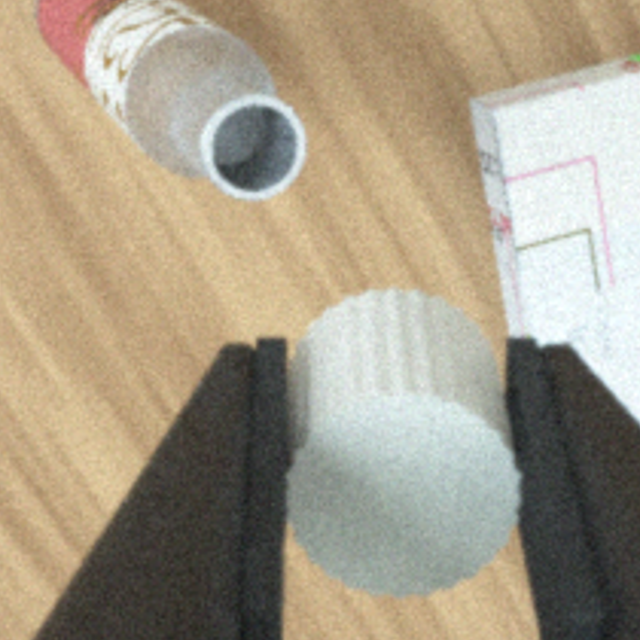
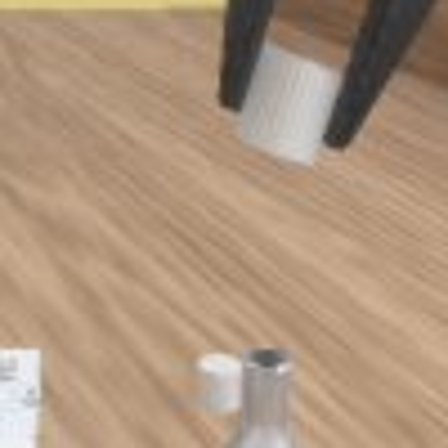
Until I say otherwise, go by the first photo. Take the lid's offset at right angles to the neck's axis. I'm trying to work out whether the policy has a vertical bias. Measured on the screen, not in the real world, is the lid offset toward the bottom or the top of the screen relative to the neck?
Bottom
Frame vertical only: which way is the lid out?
Toward the bottom
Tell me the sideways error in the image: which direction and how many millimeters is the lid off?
Right, 1 mm
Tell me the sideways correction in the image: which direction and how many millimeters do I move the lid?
Left, 1 mm
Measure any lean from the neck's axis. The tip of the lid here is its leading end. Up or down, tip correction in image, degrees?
Down 8°
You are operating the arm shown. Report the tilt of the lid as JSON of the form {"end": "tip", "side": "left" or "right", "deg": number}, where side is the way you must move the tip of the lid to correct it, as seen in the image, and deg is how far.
{"end": "tip", "side": "left", "deg": 15}
